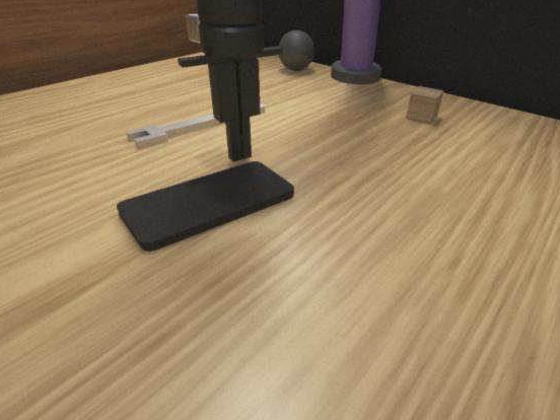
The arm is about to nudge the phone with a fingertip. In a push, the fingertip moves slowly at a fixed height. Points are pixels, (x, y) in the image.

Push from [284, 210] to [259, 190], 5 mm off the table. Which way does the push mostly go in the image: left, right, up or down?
left

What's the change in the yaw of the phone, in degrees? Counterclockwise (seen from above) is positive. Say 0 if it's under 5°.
17
